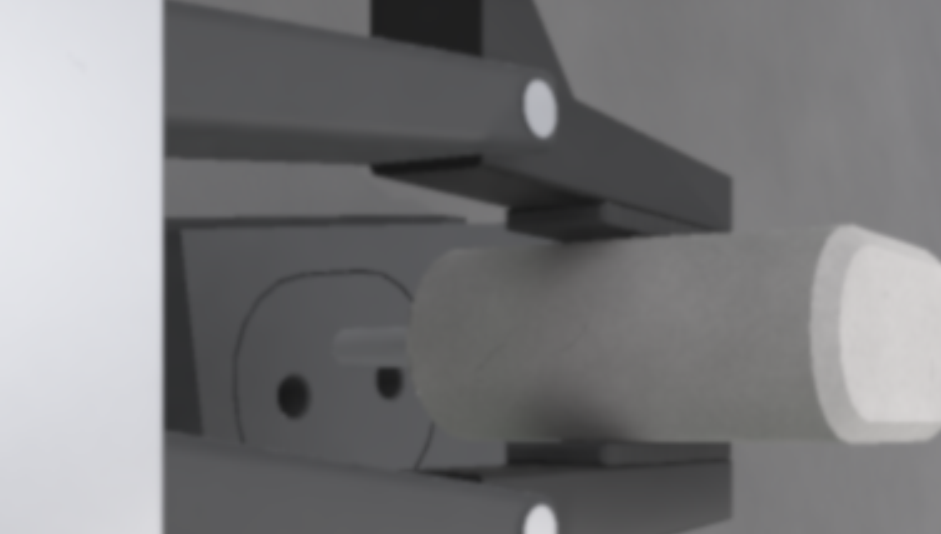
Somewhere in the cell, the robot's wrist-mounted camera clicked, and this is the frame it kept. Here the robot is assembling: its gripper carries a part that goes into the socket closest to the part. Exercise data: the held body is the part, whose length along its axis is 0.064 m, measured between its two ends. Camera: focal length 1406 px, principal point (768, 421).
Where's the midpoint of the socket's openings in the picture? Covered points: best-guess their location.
(344, 388)

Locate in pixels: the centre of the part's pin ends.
(399, 352)

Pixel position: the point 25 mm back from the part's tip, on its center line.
(577, 347)

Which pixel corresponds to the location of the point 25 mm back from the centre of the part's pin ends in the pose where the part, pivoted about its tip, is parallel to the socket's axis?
(578, 347)

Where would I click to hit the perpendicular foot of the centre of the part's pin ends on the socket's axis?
(483, 386)

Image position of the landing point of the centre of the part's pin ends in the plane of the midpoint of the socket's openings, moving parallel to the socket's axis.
(253, 355)

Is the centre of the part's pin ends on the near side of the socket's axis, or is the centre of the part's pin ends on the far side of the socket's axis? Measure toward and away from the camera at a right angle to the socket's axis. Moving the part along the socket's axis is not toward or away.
Near side

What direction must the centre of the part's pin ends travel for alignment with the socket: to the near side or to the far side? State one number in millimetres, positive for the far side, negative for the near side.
+16

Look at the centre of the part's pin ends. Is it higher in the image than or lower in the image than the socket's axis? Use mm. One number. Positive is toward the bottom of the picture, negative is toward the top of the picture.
-4

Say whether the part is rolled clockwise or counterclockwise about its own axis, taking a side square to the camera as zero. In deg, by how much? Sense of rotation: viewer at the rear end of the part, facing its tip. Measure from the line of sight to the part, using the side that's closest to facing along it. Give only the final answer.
3 degrees clockwise

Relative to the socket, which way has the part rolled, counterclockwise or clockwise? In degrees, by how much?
8 degrees clockwise

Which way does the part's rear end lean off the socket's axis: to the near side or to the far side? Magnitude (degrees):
0 degrees
